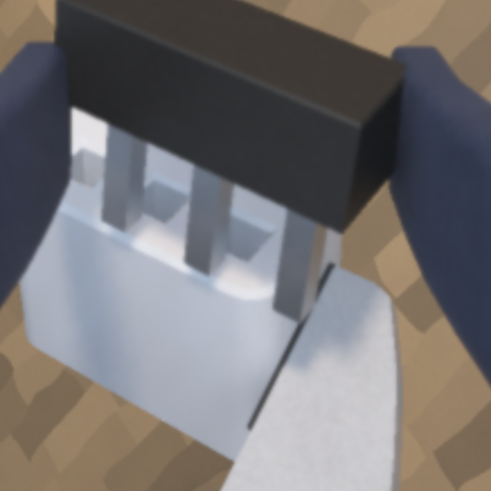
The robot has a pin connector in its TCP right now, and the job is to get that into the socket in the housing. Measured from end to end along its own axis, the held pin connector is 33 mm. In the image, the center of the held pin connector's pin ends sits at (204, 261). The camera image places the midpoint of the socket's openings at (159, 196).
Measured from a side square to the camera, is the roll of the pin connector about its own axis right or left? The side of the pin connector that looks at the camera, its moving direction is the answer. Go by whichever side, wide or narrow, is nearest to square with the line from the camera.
left
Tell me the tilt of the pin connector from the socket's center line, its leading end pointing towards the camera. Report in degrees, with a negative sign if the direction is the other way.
+2
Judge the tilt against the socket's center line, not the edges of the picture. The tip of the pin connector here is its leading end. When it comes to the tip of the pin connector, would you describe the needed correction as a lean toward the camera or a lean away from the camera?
Away
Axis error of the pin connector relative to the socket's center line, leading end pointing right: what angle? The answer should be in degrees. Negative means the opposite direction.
-6
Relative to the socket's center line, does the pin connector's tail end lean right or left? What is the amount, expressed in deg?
6° right
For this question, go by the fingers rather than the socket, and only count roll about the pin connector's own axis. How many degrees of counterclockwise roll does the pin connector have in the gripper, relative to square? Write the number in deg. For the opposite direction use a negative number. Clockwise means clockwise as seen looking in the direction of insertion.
-30
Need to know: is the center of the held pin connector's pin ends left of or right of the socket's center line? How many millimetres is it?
5.3 mm right
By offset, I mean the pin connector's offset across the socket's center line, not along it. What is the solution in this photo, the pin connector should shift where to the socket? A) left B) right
A
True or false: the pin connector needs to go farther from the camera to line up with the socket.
True
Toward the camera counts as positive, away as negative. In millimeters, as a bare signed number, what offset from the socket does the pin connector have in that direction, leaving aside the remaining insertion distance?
14.1
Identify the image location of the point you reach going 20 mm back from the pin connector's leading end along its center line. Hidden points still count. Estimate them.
(219, 126)
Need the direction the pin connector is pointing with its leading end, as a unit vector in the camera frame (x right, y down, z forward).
[-0.05, 0.87, 0.48]
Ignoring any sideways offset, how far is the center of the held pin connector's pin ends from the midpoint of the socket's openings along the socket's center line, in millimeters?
2.4 mm
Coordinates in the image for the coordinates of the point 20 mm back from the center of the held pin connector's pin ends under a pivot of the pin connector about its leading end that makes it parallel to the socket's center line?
(201, 130)
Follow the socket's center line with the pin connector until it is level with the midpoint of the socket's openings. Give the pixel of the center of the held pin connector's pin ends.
(204, 276)
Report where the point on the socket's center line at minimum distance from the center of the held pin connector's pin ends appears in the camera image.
(158, 182)
